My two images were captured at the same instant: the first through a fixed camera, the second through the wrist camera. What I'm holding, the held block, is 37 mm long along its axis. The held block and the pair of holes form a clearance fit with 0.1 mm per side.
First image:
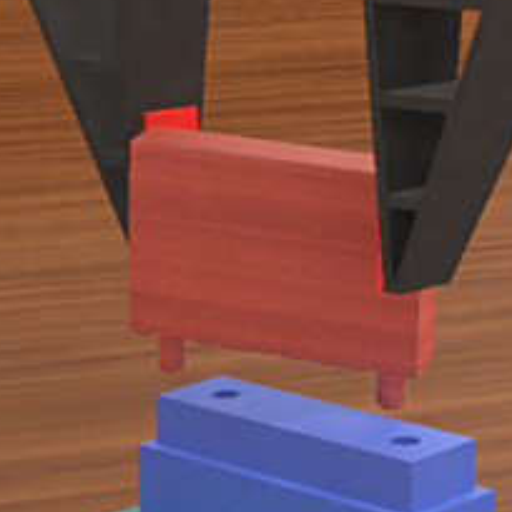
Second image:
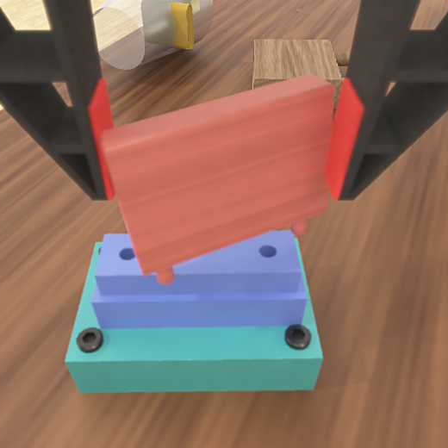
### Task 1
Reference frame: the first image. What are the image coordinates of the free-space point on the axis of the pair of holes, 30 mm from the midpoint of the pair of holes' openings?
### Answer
[312, 215]
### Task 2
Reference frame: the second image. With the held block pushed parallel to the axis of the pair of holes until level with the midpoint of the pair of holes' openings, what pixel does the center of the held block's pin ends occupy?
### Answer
[235, 260]
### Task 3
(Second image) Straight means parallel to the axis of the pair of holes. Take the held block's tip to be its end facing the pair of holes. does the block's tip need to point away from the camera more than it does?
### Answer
yes
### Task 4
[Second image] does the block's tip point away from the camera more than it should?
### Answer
no
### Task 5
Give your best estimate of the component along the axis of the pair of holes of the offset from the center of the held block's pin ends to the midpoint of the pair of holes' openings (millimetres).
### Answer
2 mm
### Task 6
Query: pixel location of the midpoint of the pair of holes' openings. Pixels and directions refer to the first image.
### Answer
[311, 416]
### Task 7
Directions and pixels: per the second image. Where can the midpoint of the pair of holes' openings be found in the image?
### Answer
[197, 252]
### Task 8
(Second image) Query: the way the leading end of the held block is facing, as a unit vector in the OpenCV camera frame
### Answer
[0.13, 0.77, 0.62]
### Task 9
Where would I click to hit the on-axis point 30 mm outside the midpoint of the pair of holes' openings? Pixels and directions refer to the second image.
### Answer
[191, 148]
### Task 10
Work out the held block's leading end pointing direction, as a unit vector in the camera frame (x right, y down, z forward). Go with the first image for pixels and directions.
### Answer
[-0.03, 0.95, 0.31]
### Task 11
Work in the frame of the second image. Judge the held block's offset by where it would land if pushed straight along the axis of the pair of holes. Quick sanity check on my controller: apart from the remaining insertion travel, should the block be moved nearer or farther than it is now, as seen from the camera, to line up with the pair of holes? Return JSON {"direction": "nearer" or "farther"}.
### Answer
{"direction": "farther"}
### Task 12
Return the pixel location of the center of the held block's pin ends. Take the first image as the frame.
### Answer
[278, 387]
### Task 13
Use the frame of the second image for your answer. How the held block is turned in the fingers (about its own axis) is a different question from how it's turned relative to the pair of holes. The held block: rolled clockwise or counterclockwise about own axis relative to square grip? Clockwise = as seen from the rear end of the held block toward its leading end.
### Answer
Counterclockwise
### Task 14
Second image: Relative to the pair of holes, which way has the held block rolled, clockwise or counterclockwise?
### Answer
Counterclockwise
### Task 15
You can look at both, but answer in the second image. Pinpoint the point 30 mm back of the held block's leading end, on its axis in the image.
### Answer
[221, 141]
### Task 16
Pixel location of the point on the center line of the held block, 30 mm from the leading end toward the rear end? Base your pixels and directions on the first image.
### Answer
[283, 196]
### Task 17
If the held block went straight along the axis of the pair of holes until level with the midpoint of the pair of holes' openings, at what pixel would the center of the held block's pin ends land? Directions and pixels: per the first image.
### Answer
[278, 400]
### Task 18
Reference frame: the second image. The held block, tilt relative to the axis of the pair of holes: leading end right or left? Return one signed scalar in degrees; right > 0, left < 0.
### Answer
6
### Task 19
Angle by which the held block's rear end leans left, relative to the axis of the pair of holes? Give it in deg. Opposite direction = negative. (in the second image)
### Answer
6
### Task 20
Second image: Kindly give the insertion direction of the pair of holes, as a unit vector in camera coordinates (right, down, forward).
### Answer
[0.03, 0.72, 0.69]
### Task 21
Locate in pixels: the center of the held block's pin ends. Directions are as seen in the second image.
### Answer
[235, 254]
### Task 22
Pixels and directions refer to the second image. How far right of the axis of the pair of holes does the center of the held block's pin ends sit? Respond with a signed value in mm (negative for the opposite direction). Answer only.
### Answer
9
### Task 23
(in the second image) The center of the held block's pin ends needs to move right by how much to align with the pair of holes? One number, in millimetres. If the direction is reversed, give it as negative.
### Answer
-9
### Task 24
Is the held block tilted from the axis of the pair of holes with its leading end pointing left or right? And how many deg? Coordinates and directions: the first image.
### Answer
Left, 1°
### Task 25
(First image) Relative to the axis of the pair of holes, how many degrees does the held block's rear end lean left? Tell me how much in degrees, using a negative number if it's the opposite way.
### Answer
-1
